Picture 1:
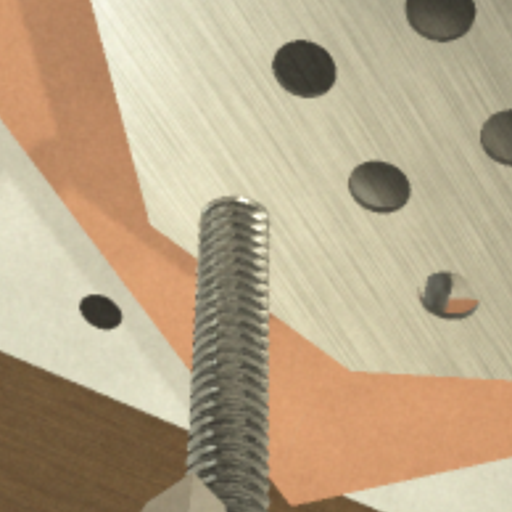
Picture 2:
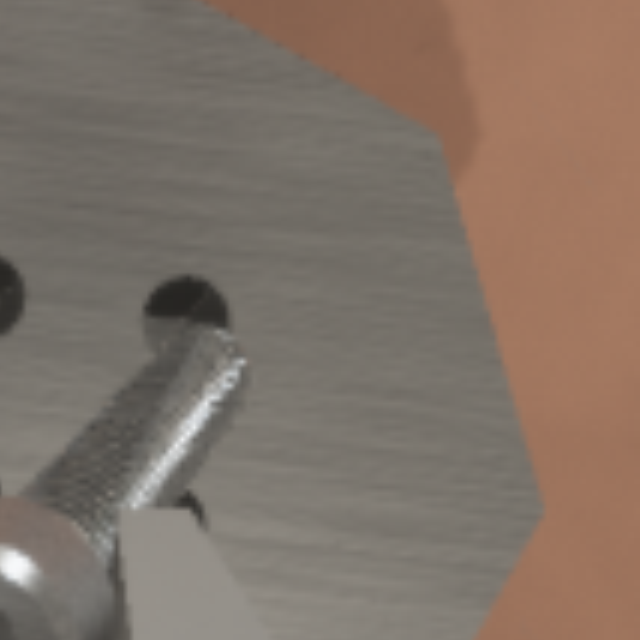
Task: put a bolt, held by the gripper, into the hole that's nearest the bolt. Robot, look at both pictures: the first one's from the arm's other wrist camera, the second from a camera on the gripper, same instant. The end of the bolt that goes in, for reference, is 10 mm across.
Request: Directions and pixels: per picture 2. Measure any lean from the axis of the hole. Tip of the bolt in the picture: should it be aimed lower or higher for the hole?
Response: lower

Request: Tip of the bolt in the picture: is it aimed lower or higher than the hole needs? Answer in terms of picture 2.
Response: higher

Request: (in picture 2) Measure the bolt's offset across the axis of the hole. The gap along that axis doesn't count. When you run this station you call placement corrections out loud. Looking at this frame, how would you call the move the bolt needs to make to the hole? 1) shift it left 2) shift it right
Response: 2

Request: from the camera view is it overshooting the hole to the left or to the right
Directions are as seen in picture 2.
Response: to the left

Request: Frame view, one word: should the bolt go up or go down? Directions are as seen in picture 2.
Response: down

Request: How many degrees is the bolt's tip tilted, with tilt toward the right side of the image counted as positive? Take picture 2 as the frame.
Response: 20°

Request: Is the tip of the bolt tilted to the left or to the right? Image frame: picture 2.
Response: The tip is tilted to the right.
